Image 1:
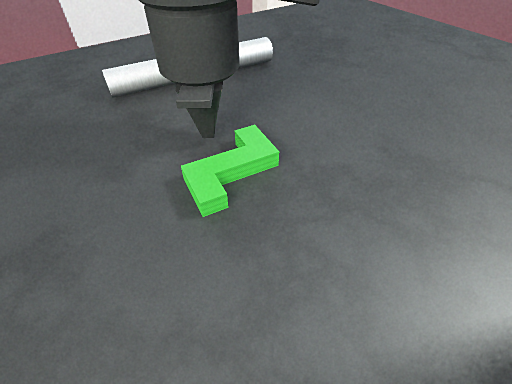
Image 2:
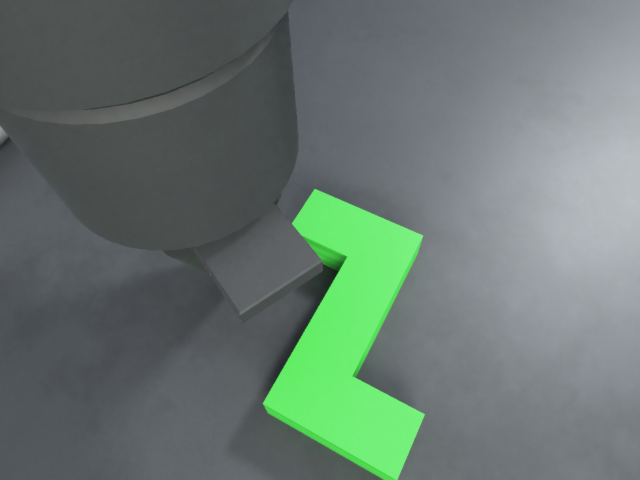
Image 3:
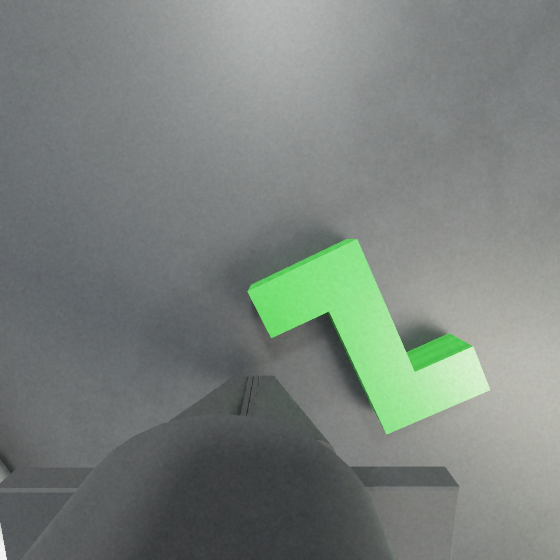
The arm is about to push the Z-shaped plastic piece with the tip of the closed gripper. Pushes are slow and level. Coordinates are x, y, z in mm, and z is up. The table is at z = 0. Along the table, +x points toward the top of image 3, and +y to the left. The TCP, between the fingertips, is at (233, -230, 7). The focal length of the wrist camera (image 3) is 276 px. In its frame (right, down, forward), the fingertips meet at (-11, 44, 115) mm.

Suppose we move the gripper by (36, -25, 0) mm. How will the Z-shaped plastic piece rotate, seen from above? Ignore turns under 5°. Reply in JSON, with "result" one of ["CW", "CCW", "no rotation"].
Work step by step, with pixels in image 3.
The push goes from (253, 386) to (315, 300).
In image 3, it goes mostly up.
The center of mass is at (366, 335).
The push's line passes left of the center of mass.
Pushing up, left of the center of mass, turns it clockwise.
Answer: {"result": "CW"}

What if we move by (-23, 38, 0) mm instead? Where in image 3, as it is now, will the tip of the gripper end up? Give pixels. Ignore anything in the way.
(165, 436)

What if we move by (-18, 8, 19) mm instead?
(226, 462)
